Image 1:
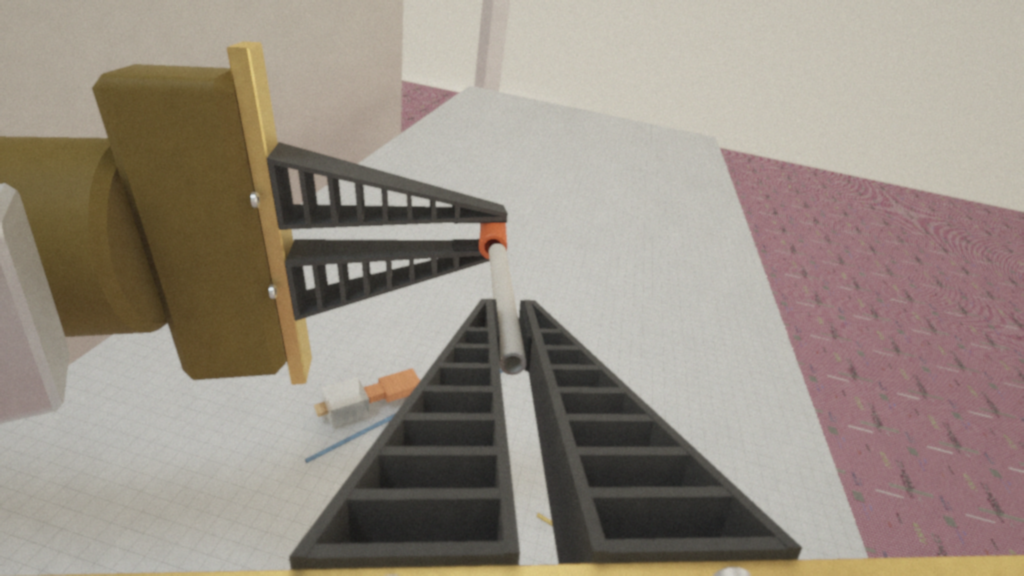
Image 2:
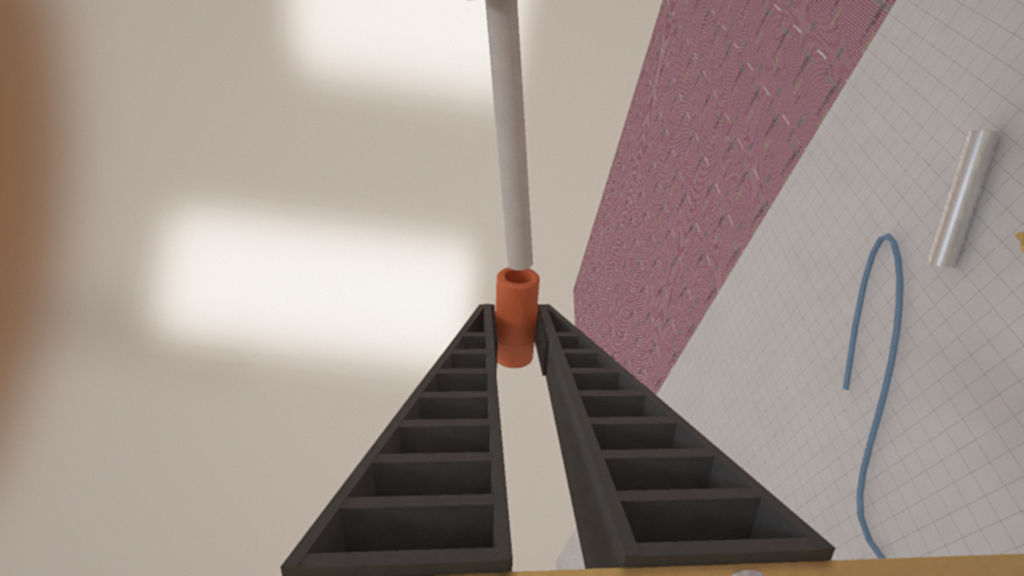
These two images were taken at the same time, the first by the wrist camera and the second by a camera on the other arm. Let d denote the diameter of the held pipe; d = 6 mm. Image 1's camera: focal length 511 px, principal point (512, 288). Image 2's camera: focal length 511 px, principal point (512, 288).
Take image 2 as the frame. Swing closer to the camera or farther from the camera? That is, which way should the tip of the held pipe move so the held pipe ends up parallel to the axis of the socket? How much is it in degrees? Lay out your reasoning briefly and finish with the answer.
If it were straight, the held pipe would be seen about 61° from end-on
It's seen about 62° from end-on
Its rear end leans 62 - 61 = 1° farther from the camera, so its tip points closer to the camera
Answer: 1° farther
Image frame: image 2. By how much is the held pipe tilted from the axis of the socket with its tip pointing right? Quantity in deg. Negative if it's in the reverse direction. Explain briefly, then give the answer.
Tip at (520, 263)
50 mm back along its center line: (502, 25)
If it were straight, that would be at (535, 24)
The difference has a component of 32.5 px left
At about 5.43 px/mm, that's 32.5 / 5.43 = 6.0 mm
Its rear end leans asin(6.0 / 50) = 7° that way, so its tip points right
Answer: 7
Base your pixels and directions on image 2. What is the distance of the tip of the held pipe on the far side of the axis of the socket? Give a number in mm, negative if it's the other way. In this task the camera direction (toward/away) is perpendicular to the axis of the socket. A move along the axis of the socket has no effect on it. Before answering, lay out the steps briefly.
Image 2: tip at (520, 263), socket at (518, 275)
Image 1: tip at (497, 251), socket at (493, 247)
Let g be the gap along the axis, d the offset away from image 2's camera, and s the offset to the right in image 2
s ≈ 0.3 mm
In image 2 it looks 2.8 mm out along the axis: 0.86 g + 0.5 d = 2.8
In image 1 it looks 1.5 mm across the axis (right is positive): 0.99 d - 0.15 s = 1.5
Solving: g = 2.3 mm, d = 1.6 mm
Answer: 1.6
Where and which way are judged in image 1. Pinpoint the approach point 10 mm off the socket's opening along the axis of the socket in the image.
(493, 260)
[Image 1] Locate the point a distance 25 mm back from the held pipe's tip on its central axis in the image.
(501, 278)
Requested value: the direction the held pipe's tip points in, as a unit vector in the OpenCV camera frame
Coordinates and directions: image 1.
[-0.07, -0.39, 0.92]
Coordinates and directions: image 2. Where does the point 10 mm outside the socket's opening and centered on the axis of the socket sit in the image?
(520, 237)
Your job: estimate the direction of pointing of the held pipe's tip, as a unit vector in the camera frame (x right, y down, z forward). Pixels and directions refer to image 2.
[0.07, 0.86, 0.50]
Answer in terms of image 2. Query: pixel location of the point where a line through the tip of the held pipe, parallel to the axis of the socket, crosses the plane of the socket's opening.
(519, 272)
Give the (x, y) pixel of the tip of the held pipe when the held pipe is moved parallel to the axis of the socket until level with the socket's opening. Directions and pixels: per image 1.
(497, 248)
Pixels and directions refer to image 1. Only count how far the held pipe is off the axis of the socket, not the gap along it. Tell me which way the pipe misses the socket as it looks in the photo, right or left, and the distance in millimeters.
Right, 1.5 millimeters
